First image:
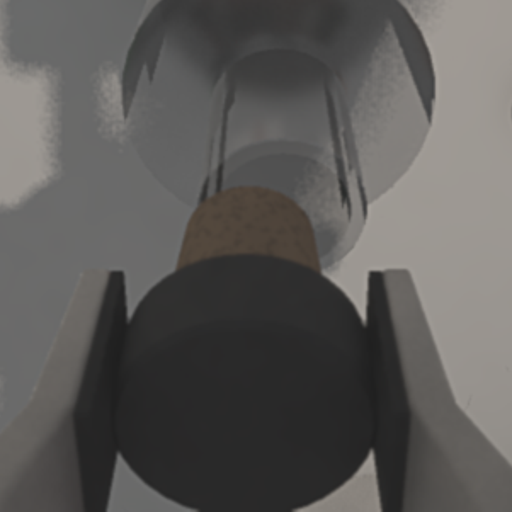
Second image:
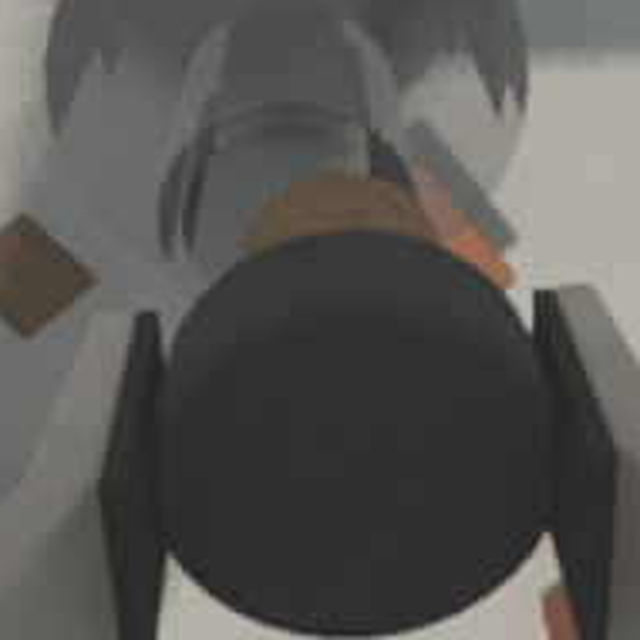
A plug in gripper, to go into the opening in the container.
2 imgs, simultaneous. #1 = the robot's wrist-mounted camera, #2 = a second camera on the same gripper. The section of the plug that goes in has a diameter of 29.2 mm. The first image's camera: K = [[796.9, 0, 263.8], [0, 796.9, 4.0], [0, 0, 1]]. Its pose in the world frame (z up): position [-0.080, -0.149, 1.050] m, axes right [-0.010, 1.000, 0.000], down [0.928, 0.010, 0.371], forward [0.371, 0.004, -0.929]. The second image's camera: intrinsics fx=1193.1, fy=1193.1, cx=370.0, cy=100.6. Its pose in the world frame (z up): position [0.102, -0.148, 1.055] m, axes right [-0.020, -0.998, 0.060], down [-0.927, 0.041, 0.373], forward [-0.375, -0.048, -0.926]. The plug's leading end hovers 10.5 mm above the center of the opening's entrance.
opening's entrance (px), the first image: (282, 212)
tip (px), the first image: (249, 240)
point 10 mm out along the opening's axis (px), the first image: (283, 242)
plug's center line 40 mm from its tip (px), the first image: (245, 407)
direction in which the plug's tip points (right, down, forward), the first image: [0.00, -0.37, 0.93]
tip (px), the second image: (341, 262)
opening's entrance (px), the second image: (289, 222)
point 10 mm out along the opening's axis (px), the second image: (288, 257)
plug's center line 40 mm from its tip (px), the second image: (356, 462)
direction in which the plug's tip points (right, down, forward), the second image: [-0.06, -0.37, 0.93]
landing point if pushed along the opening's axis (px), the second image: (338, 225)
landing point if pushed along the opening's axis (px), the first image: (250, 209)
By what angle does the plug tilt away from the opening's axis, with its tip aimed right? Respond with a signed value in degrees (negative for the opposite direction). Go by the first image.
0
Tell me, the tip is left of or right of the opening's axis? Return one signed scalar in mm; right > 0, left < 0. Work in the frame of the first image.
-6.9
